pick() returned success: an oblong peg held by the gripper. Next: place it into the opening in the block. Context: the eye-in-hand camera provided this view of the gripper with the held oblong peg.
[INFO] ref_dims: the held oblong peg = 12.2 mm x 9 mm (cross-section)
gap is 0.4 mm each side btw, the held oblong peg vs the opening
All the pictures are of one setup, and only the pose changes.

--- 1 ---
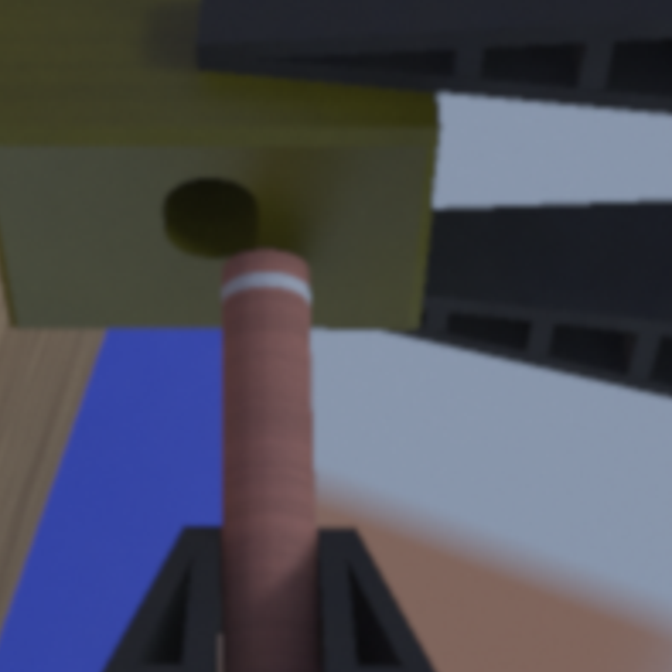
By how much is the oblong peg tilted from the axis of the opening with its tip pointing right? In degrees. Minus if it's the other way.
-1.1
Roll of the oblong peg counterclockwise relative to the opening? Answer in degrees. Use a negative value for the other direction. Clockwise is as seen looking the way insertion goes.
0.0
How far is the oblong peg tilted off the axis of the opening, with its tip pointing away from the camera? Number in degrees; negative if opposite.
-9.0

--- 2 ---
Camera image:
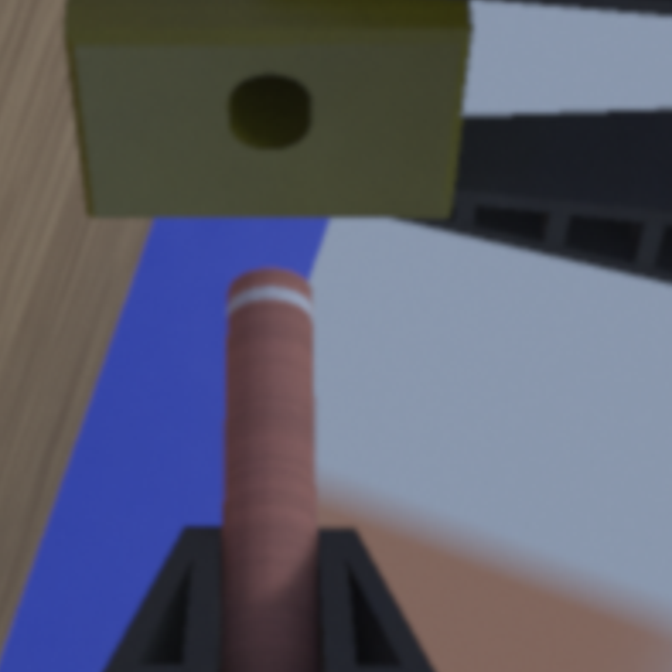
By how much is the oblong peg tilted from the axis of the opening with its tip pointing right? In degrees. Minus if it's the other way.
0.0
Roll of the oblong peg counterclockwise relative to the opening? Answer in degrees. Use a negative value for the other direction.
0.0
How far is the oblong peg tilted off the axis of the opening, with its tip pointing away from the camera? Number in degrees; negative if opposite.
0.0

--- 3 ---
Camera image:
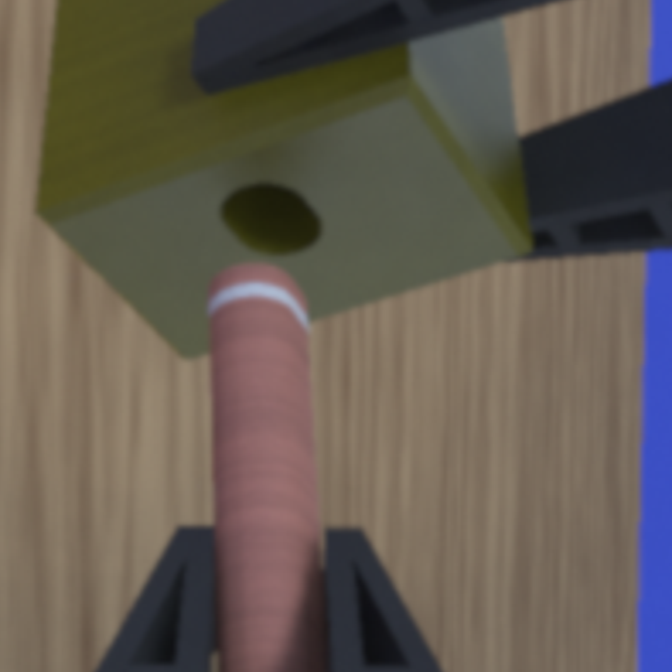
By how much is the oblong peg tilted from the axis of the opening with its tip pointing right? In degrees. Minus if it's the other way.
-1.8
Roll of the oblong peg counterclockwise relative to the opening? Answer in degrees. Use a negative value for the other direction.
-5.7
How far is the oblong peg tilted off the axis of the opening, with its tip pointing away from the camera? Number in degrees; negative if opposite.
-1.6

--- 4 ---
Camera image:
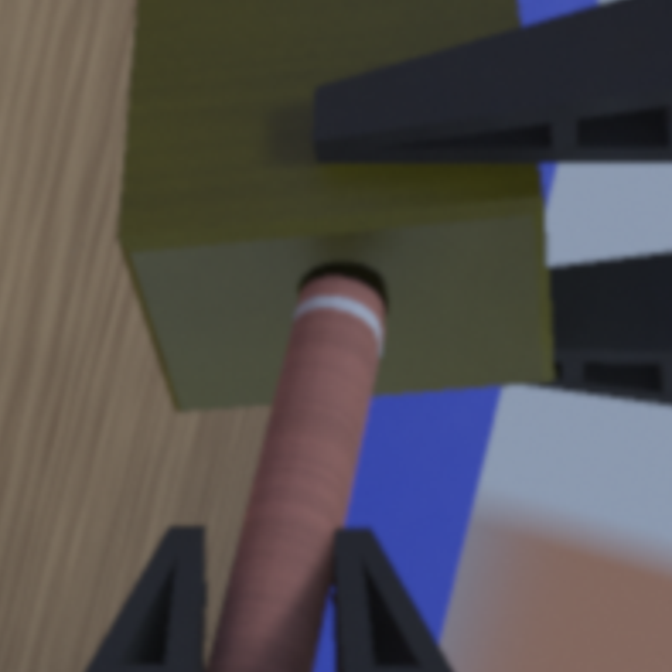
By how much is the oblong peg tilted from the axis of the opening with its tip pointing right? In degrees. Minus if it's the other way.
11.3
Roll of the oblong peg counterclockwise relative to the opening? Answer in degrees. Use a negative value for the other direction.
-4.1
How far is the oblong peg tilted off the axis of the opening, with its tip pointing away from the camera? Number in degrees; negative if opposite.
1.9
